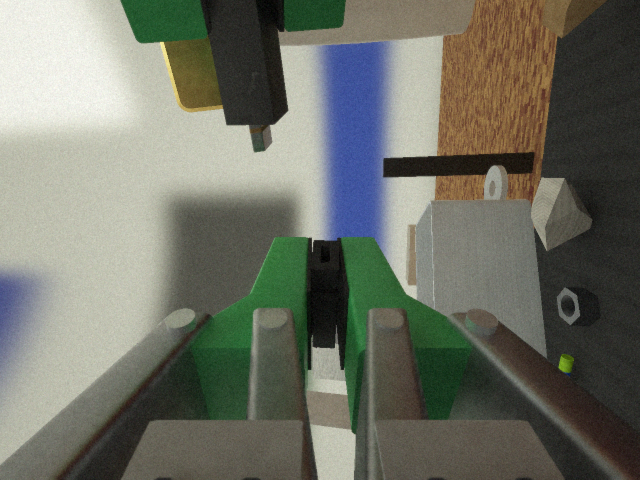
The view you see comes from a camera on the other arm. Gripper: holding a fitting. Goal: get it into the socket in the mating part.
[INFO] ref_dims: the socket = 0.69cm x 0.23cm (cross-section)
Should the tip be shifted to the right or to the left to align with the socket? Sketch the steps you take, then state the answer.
Tip at (264, 146), socket at (325, 254)
Gap along the axis ≈ 25.9 mm
Pushed straight in, it lands at (275, 252)
Its miss has a component of 49.4 px to the left
Scale that way ≈ 4.15 px/mm
Offset = 49.4 / 4.15 = 11.9 mm
Answer: Right
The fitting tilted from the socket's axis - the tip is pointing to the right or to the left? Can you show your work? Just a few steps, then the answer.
Tip at (264, 146)
10 mm back along its center line: (254, 88)
If it were straight, that would be at (257, 88)
The difference has a component of 3.1 px to the left
At about 5.94 px/mm, that's 3.1 / 5.94 = 0.5 mm
Its rear end leans asin(0.5 / 10) = 3° that way, so its tip points to the right
Answer: Right
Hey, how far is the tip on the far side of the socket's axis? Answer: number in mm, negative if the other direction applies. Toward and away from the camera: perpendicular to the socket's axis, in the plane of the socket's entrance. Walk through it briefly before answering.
Tip at (264, 146), socket at (325, 254)
Gap along the axis ≈ 25.9 mm
Pushed straight in, it lands at (275, 252)
Its miss has a component of 3.7 px further from the camera
Scale that way ≈ 2.61 px/mm
Offset = 3.7 / 2.61 = 1.4 mm
Answer: 1.4
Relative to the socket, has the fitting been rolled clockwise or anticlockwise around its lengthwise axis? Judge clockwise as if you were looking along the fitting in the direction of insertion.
Clockwise
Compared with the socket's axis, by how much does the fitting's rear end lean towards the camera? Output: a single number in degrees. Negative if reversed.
-1
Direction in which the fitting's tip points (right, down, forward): [0.06, 0.81, 0.59]
